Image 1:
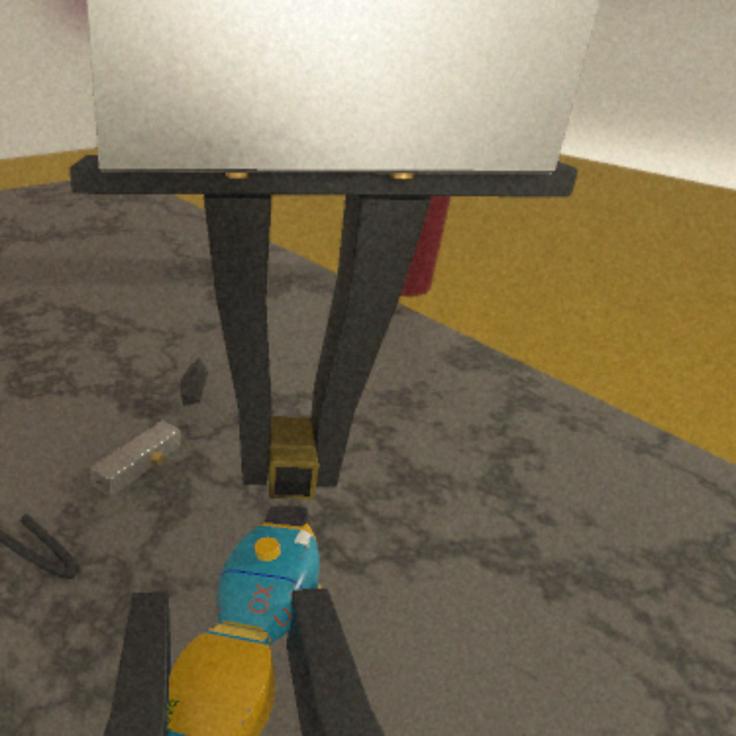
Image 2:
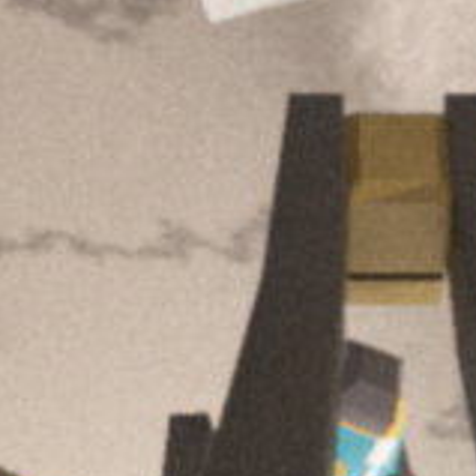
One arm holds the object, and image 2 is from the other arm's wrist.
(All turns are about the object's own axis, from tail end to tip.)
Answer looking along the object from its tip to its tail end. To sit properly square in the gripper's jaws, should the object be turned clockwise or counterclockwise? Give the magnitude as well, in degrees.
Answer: Counterclockwise, 11 deg
